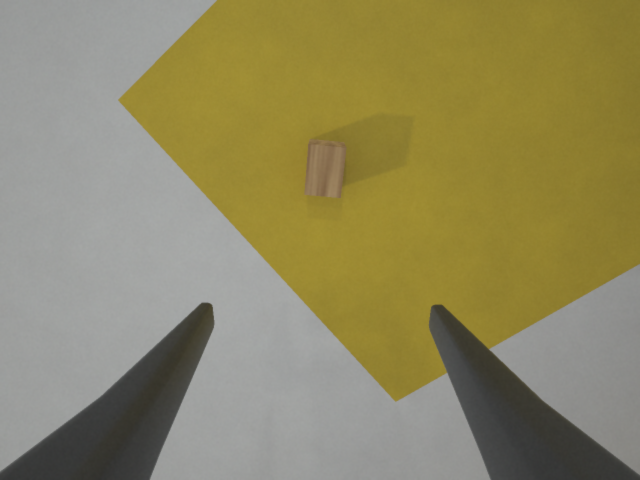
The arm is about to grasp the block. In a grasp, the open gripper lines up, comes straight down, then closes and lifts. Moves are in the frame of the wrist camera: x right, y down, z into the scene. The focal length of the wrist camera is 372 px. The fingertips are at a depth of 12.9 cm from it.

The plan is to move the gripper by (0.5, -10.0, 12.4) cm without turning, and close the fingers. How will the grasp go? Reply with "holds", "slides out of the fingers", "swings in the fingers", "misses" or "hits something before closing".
slides out of the fingers

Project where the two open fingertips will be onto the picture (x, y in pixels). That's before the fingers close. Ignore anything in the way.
(273, 131) and (383, 131)
